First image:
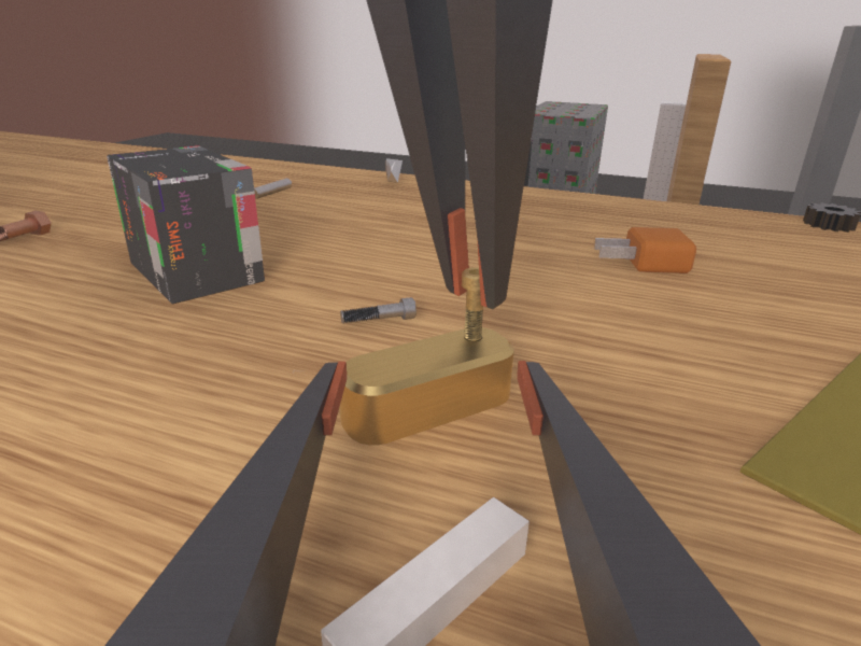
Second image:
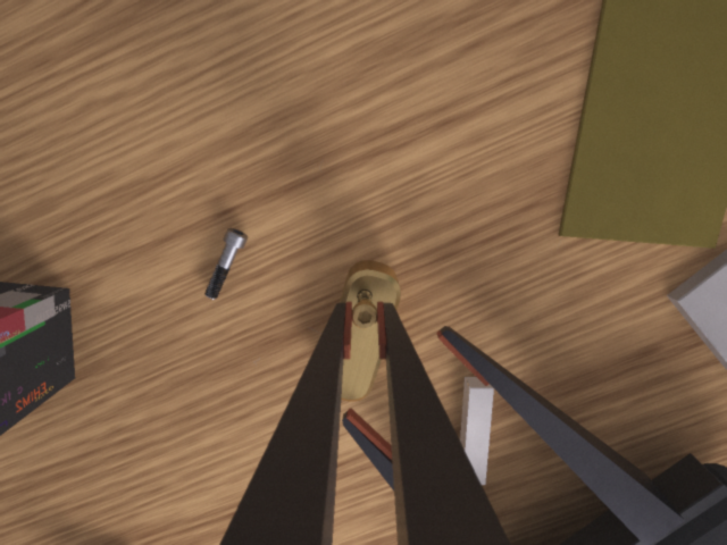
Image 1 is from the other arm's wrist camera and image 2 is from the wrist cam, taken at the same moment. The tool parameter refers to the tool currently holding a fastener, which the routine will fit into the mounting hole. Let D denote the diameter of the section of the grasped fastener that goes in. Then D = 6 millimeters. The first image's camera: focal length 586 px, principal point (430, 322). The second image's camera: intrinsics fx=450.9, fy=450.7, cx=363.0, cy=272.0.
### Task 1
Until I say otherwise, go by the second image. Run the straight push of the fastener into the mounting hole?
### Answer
Yes. It's lined up and straight, so guide it straight in.
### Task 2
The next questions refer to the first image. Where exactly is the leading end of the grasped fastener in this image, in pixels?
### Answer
(472, 337)
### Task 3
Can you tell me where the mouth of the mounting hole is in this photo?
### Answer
(473, 337)
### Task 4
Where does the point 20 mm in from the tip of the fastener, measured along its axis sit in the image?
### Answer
(475, 282)
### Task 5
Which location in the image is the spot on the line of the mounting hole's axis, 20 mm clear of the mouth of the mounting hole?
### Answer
(476, 282)
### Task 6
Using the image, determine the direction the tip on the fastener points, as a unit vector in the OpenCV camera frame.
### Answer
[-0.02, 0.89, 0.45]
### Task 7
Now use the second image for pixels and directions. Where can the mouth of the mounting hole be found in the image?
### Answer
(364, 296)
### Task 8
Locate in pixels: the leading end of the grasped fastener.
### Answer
(364, 297)
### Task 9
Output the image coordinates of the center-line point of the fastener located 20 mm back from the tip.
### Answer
(364, 314)
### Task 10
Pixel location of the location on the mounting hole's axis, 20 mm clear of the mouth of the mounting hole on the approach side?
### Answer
(364, 313)
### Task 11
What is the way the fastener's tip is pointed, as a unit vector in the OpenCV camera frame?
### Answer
[0.00, -0.25, 0.97]
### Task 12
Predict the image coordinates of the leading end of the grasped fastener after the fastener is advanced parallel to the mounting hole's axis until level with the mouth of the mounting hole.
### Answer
(364, 297)
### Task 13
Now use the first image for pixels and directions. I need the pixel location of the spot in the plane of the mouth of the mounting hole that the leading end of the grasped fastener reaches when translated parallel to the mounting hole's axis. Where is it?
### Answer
(472, 337)
